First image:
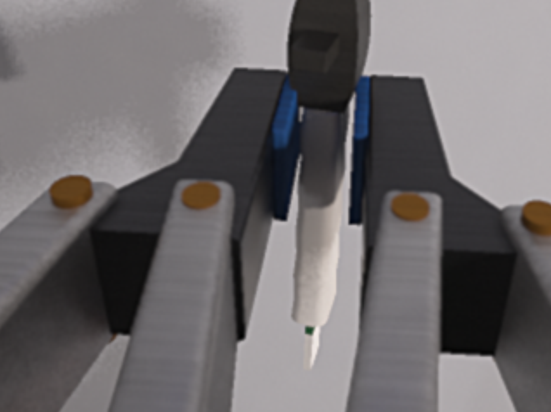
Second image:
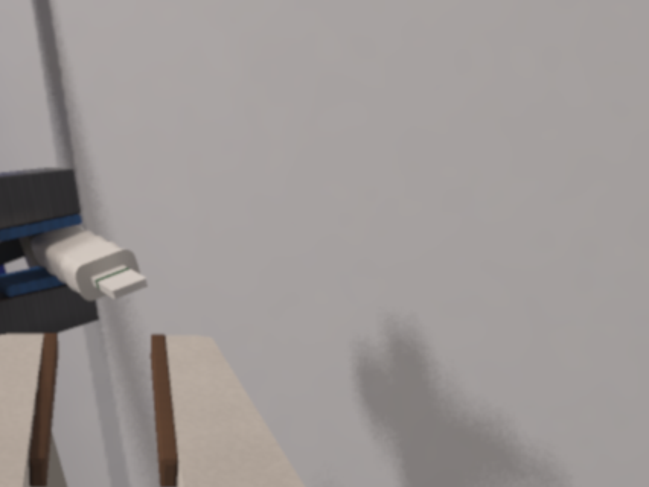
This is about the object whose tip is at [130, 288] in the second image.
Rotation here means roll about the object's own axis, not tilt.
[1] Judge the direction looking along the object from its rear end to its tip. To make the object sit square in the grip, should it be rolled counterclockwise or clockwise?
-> counterclockwise
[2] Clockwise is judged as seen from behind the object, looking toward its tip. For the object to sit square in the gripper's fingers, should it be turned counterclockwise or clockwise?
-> counterclockwise
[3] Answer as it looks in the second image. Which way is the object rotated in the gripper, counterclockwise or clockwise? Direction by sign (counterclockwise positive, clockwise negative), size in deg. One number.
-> 9.2
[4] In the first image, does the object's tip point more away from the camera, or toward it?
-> away
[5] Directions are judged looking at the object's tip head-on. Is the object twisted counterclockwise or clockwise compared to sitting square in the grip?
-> counterclockwise
